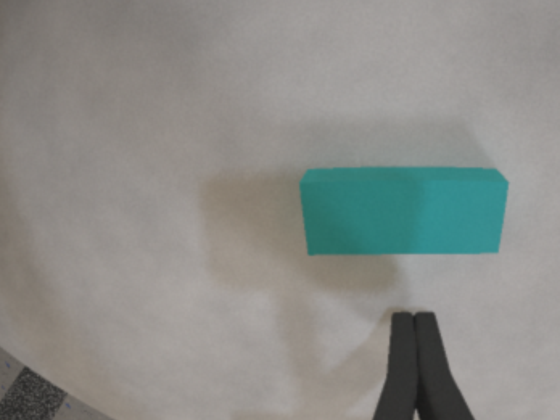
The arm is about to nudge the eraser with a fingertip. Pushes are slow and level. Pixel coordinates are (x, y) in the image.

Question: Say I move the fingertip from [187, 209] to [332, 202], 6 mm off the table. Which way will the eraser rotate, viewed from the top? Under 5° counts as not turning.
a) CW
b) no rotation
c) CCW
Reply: b
